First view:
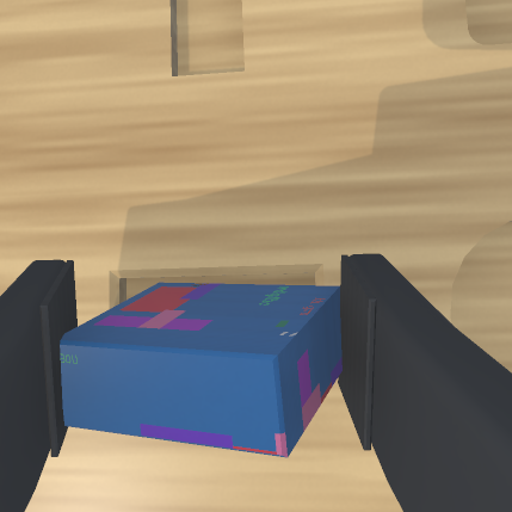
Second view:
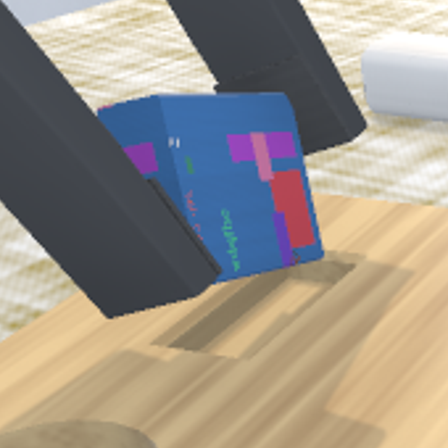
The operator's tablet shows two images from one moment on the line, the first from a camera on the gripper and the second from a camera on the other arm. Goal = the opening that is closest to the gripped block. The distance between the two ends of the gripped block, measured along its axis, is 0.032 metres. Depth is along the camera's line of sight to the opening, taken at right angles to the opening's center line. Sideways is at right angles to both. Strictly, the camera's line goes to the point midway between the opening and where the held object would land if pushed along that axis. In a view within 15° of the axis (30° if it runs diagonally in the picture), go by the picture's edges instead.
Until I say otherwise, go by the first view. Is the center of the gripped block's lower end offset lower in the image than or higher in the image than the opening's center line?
higher
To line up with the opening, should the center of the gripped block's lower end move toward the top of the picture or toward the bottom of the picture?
down
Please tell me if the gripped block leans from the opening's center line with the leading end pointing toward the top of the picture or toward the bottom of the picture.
up
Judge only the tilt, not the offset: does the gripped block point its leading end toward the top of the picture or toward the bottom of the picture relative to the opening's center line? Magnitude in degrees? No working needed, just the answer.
15° up
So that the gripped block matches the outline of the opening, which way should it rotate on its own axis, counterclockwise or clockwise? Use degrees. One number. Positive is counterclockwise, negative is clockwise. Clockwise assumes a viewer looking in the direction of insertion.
0
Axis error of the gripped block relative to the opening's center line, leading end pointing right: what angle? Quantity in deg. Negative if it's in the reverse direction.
17
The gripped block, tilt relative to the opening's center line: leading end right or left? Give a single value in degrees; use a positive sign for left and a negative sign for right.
-17
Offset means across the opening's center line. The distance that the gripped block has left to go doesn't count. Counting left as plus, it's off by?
-7 mm
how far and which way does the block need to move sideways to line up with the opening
7 mm left
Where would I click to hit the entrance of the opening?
[215, 321]
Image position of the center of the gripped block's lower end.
[248, 319]
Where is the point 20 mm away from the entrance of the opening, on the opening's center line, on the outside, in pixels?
[198, 329]
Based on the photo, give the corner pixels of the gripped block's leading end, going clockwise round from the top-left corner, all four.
[162, 284], [338, 288], [344, 358], [169, 346]
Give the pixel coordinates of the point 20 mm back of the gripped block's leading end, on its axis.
[199, 361]
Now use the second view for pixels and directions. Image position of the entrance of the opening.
[265, 296]
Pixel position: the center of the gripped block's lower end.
[238, 276]
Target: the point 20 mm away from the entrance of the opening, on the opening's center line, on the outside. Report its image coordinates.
[245, 200]
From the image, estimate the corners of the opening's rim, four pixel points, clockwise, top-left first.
[161, 340], [282, 247], [357, 257], [246, 354]
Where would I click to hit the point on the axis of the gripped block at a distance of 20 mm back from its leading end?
[214, 167]
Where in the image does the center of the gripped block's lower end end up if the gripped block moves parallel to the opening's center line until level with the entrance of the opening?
[247, 314]
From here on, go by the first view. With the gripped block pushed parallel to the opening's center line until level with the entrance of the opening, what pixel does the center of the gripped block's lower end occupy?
[251, 316]
